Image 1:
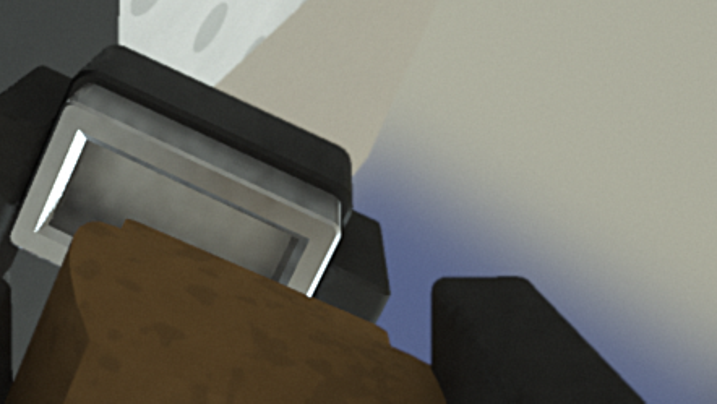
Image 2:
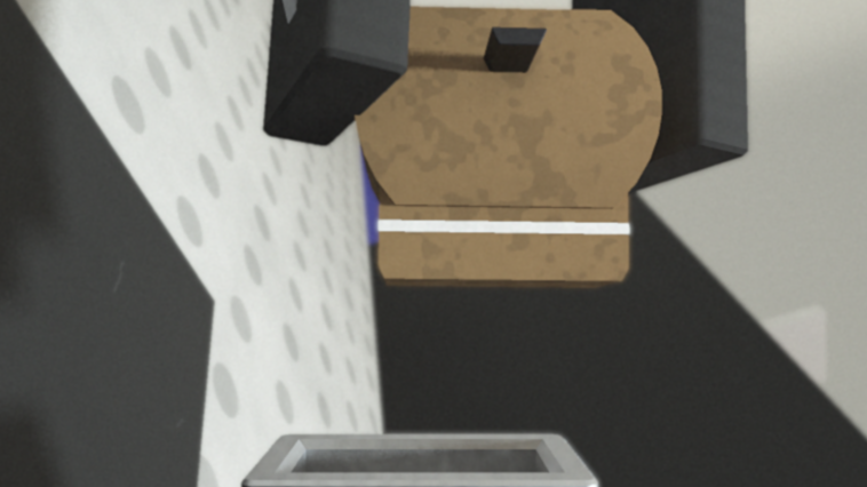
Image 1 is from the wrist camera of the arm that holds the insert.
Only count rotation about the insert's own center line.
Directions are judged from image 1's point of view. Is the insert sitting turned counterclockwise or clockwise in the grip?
Clockwise
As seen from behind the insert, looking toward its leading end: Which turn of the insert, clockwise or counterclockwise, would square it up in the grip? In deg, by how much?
23° counterclockwise
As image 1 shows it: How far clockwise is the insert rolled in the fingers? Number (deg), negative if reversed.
+23
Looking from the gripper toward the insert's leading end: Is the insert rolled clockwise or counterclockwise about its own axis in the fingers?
Clockwise
